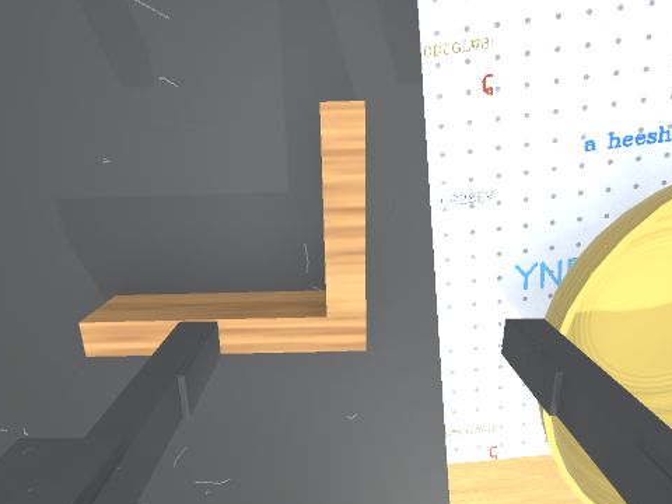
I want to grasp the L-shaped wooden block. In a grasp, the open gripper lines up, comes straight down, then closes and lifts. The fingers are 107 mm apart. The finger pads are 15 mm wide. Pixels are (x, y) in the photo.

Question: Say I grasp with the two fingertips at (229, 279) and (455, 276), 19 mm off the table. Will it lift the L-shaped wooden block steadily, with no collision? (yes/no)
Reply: yes
